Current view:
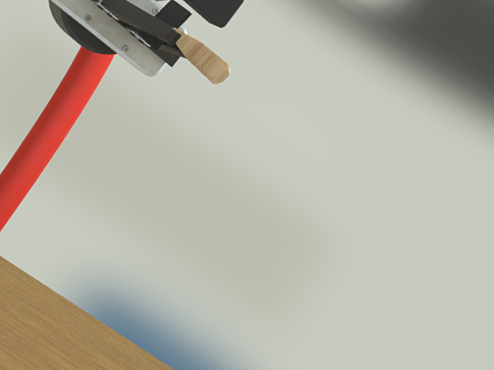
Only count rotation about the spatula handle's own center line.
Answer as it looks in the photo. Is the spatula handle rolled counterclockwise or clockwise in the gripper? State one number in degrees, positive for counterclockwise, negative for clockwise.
-4

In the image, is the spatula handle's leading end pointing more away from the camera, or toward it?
Toward

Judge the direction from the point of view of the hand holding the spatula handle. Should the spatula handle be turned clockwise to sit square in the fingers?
Yes
